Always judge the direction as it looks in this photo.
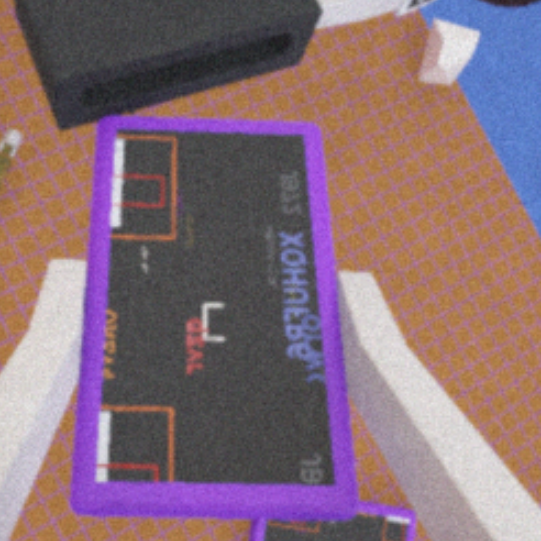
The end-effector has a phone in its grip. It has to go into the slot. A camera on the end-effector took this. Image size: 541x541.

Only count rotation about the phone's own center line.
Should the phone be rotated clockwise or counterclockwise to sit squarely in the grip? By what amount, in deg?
Clockwise, 1.9 degrees
